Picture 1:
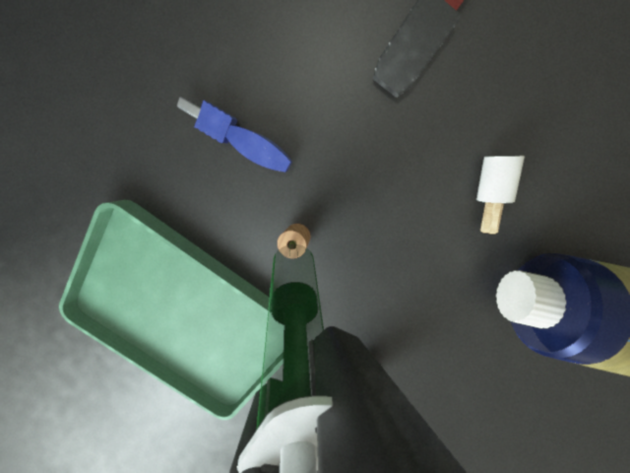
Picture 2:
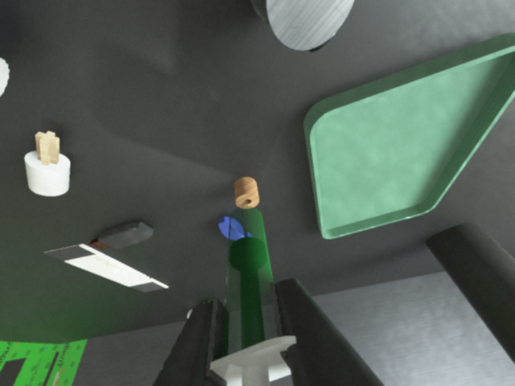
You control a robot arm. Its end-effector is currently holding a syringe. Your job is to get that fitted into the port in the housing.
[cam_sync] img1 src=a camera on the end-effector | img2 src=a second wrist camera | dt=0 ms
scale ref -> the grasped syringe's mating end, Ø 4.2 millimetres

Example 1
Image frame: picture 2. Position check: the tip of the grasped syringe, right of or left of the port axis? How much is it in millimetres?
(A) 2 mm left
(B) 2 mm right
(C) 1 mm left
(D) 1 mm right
A

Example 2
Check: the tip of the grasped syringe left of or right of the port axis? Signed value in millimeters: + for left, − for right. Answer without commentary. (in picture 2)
2

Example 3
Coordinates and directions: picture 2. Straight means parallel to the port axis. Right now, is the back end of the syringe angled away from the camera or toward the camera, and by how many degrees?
Toward the camera, 19 degrees

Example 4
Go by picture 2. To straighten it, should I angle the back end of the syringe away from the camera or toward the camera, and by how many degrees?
Away from the camera, 19 degrees

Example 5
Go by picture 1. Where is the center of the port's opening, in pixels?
(291, 245)

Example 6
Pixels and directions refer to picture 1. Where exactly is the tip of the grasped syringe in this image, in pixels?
(293, 242)

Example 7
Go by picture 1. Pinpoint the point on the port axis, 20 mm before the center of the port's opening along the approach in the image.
(281, 260)

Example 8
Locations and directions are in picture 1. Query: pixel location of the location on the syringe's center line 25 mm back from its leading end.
(294, 273)

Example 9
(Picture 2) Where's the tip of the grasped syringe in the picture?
(244, 203)

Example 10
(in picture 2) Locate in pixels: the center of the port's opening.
(247, 201)

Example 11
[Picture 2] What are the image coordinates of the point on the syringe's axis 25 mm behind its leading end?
(246, 229)

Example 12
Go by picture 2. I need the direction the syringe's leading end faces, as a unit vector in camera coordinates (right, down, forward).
[-0.10, -0.50, 0.86]

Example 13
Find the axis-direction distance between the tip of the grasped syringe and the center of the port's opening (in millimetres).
1

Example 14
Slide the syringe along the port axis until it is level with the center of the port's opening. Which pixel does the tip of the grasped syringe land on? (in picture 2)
(244, 202)

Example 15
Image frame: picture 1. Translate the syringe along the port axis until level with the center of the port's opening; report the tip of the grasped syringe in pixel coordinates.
(293, 242)
